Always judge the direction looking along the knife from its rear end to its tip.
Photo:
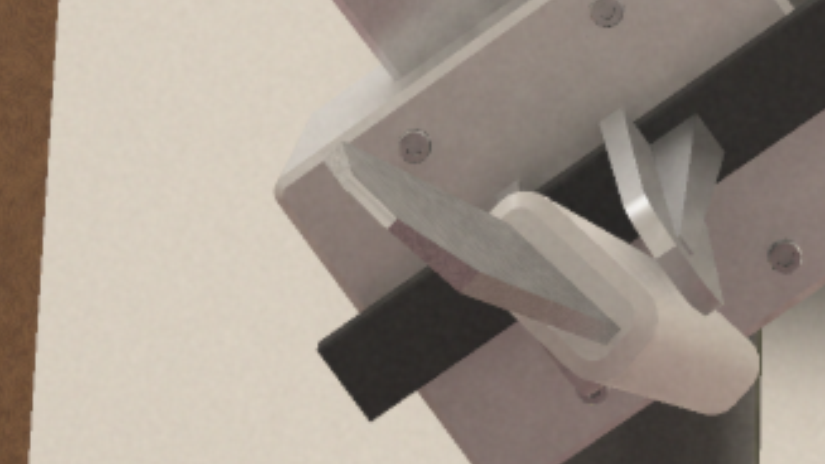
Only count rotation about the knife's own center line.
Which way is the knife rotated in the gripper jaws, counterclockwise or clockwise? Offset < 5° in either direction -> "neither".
clockwise
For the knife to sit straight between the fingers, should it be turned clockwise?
no
